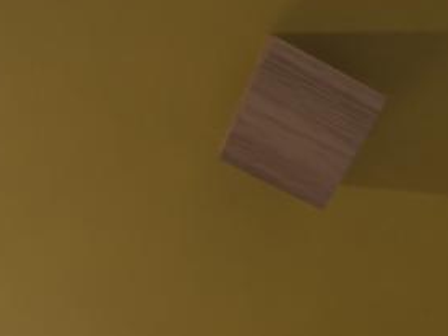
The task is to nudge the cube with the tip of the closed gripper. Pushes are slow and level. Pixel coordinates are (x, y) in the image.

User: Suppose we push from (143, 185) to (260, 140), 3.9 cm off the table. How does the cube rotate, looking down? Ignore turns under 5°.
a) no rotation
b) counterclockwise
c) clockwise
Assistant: a
